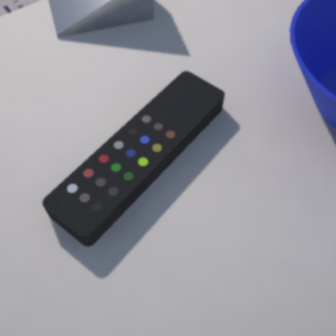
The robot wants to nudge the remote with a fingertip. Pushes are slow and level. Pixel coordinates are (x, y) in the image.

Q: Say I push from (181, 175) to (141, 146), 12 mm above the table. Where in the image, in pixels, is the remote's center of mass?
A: (142, 150)

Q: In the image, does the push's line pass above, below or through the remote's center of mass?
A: Through it

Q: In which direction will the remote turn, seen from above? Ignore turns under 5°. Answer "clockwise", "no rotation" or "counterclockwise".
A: no rotation
